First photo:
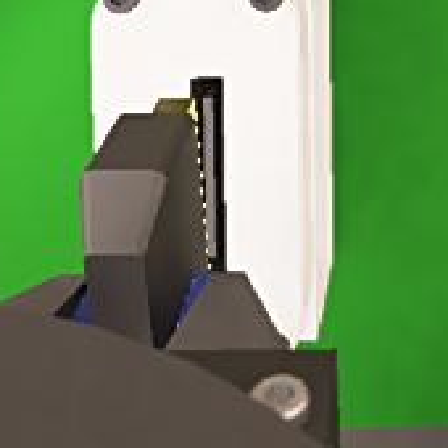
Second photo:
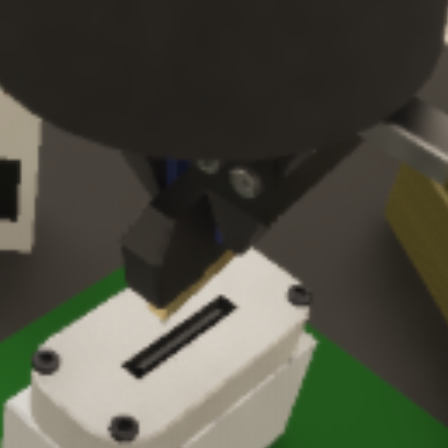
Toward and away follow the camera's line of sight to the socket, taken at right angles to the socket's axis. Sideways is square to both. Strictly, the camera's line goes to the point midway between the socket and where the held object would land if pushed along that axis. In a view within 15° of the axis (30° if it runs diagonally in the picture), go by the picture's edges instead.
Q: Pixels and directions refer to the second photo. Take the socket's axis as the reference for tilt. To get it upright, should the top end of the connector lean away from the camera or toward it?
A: away

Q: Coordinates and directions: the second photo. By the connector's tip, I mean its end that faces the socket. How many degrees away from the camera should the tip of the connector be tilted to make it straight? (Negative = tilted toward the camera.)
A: -11.1°

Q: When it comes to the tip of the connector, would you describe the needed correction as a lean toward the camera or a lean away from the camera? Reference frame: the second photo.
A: Toward

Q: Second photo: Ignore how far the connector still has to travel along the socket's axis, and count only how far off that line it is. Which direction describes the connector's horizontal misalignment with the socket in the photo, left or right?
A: Right

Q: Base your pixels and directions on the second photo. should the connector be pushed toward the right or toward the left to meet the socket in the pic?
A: toward the left

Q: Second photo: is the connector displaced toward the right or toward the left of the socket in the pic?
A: toward the right

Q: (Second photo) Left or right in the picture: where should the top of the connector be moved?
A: Right

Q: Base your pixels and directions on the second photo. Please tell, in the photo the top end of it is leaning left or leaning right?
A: left

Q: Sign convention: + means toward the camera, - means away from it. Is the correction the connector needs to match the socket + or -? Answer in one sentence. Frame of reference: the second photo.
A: The correction is +.
